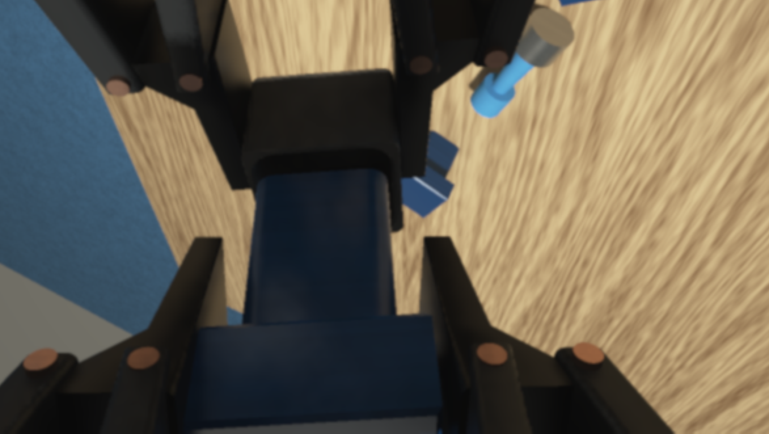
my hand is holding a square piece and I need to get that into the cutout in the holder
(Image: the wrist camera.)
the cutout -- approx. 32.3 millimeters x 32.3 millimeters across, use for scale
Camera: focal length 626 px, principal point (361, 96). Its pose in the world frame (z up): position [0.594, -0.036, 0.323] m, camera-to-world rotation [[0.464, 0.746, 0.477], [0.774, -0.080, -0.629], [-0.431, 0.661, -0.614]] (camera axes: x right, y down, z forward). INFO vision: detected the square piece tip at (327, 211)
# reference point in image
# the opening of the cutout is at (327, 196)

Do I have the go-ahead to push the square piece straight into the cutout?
Yes. It's lined up and straight, so guide it straight in.
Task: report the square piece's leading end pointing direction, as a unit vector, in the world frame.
[-0.19, -0.42, -0.89]
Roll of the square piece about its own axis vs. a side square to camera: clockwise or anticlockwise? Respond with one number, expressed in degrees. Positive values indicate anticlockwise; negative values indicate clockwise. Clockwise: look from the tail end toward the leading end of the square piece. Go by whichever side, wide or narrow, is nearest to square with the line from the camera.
7
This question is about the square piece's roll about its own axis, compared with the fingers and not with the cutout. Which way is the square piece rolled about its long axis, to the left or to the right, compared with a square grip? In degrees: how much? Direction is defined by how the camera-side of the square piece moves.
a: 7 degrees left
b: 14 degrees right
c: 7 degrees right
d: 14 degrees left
a
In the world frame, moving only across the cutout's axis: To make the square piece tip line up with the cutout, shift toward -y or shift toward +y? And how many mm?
0 mm
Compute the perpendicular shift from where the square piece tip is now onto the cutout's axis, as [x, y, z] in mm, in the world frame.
[0.7, -0.3, 0.0]
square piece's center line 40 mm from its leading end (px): (324, 382)
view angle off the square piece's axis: 54 degrees
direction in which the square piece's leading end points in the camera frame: [-0.03, -0.69, 0.72]
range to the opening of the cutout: 15.6 cm
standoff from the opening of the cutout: 5 mm
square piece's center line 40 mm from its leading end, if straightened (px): (324, 382)
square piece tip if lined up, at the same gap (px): (327, 213)
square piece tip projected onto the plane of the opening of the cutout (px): (327, 194)
